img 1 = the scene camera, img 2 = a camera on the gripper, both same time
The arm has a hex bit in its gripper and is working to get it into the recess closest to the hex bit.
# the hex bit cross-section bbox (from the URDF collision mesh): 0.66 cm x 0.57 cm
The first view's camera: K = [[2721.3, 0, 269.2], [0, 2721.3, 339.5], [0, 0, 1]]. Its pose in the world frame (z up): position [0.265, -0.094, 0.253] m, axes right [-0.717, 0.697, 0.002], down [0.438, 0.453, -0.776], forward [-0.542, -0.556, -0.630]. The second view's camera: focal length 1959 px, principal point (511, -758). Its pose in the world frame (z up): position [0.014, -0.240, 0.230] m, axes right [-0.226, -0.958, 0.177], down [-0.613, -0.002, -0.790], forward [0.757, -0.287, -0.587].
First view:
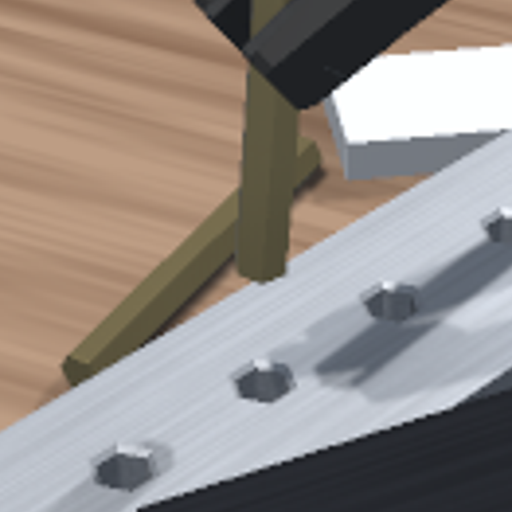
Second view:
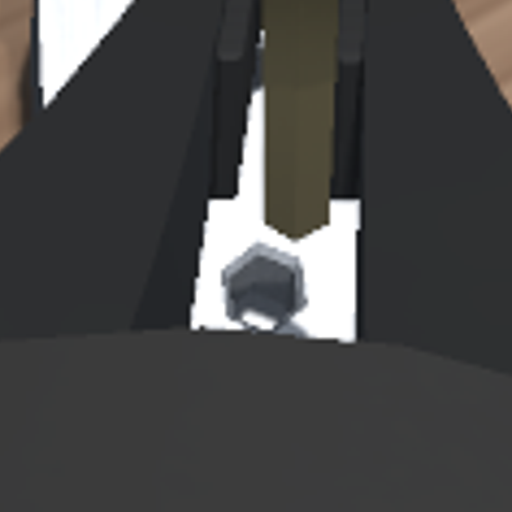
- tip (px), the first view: (260, 267)
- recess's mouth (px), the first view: (262, 381)
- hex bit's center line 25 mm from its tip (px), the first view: (273, 95)
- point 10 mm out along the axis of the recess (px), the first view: (262, 314)
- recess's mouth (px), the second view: (264, 287)
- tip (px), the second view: (297, 206)
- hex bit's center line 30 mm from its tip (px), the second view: (301, 8)
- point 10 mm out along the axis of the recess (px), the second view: (276, 233)
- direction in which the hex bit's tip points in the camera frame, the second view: [-0.08, 0.80, 0.60]
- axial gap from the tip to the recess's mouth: 15.7 mm
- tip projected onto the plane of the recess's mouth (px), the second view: (277, 294)
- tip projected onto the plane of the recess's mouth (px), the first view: (260, 374)
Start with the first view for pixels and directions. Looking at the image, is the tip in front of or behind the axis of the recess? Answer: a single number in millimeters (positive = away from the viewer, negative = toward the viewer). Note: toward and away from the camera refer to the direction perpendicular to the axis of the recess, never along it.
1.3
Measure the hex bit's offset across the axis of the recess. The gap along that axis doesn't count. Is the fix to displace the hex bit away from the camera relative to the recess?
No
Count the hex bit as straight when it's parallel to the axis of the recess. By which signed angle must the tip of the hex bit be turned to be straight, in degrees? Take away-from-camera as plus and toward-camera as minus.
-5°
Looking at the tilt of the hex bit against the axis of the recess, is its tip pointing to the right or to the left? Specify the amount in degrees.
left, 3°
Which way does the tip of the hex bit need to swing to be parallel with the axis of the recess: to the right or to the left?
right
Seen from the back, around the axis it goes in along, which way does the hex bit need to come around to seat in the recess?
Counterclockwise
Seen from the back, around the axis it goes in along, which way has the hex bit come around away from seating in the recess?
Clockwise
